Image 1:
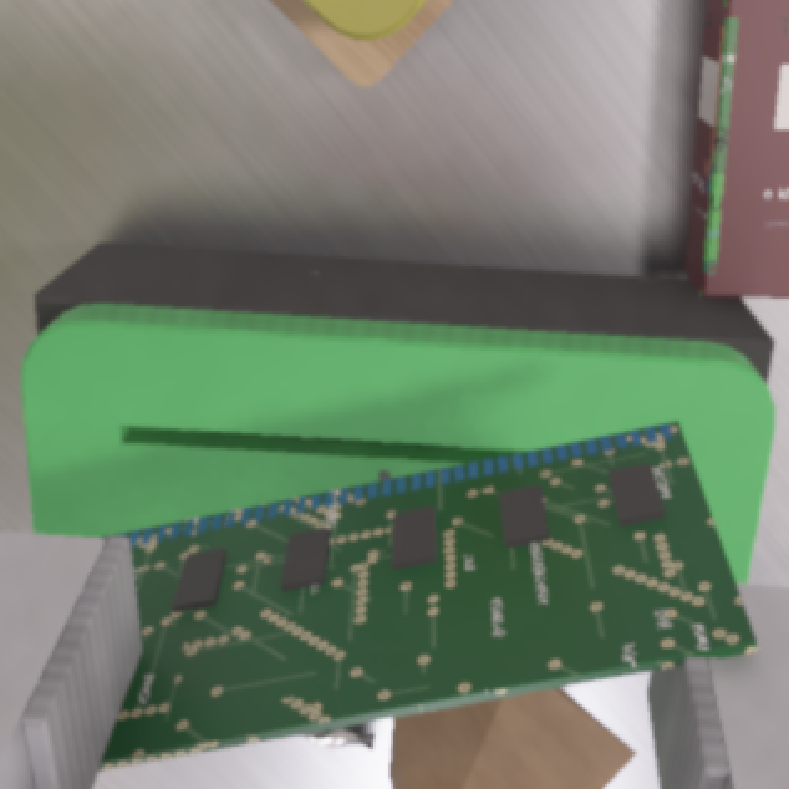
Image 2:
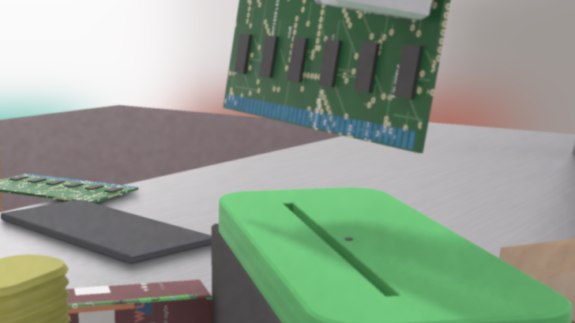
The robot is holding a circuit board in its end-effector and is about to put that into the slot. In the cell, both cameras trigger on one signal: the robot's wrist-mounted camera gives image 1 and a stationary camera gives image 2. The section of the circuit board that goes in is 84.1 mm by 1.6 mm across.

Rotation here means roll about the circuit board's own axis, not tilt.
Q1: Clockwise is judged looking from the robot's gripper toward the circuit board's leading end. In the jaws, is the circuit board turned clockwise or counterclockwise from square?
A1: counterclockwise

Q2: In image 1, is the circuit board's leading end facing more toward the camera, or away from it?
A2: away

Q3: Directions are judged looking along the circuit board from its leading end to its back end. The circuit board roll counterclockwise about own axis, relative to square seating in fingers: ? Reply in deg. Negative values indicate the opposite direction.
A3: -16

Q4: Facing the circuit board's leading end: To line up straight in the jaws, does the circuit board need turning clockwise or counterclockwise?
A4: counterclockwise
